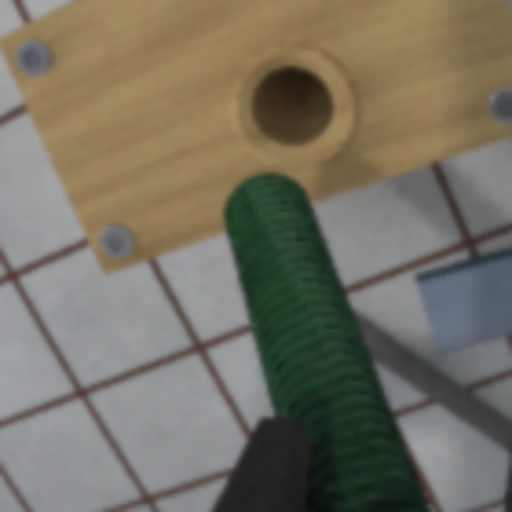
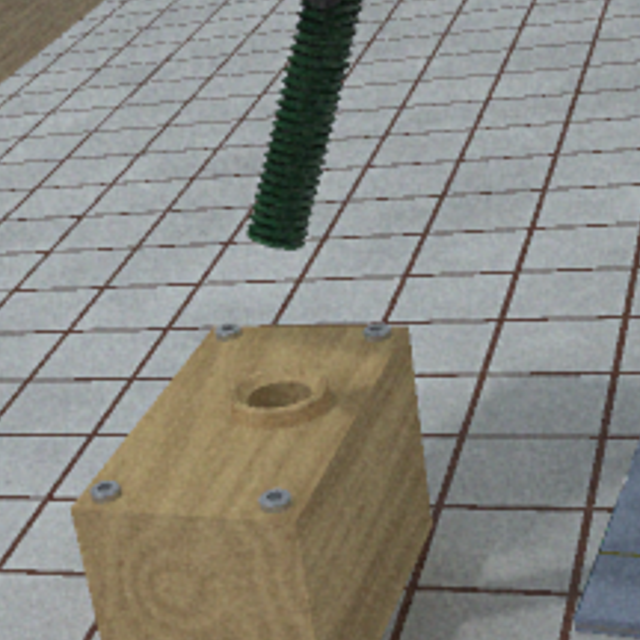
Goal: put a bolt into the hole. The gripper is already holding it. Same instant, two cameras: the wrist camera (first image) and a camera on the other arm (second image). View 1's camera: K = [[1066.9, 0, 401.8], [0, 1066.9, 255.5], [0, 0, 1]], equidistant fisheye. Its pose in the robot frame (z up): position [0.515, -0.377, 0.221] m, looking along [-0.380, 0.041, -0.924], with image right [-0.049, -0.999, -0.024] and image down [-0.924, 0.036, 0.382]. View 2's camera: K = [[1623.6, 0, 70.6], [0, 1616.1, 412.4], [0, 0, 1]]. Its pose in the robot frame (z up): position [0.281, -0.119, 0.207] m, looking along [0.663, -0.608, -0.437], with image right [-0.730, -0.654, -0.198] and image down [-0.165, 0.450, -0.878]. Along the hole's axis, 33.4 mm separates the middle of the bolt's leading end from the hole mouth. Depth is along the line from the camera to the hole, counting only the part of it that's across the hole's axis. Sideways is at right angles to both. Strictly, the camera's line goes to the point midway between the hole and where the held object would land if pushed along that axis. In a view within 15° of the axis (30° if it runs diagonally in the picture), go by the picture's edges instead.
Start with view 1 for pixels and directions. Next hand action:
Swing the bolt's back end 21° to the left and 5° toward the viewer, pivoting on its tip. Shift the bolt 3 mm to the left and 4 mm toward the viewer. Then push it straight in.
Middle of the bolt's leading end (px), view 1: (266, 208)
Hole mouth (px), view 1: (290, 109)
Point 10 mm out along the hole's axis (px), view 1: (282, 126)
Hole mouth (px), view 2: (277, 388)
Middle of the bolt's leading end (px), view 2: (274, 240)
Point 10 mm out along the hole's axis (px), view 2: (270, 345)
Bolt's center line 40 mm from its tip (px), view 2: (323, 38)
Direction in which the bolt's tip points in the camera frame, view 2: [-0.18, 0.90, 0.39]
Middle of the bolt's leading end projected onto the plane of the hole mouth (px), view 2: (298, 390)
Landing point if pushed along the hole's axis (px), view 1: (295, 138)
